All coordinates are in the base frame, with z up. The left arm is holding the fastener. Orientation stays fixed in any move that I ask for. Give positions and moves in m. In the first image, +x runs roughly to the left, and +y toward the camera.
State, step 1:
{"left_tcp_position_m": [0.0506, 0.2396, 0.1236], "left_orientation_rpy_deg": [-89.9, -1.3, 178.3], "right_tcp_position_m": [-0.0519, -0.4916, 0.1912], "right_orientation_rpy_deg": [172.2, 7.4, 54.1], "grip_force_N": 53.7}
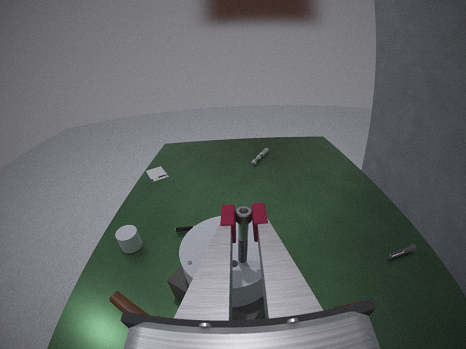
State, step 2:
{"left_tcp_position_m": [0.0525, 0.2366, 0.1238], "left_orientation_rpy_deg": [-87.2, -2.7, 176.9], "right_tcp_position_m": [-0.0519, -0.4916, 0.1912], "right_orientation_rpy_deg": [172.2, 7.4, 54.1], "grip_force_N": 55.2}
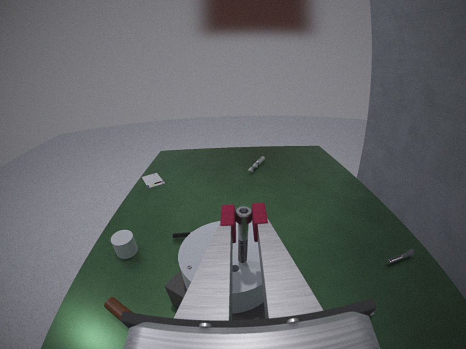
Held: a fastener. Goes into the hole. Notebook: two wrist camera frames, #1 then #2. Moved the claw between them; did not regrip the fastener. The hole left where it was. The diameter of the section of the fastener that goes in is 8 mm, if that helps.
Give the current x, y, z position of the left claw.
[0.0525, 0.2366, 0.1238]
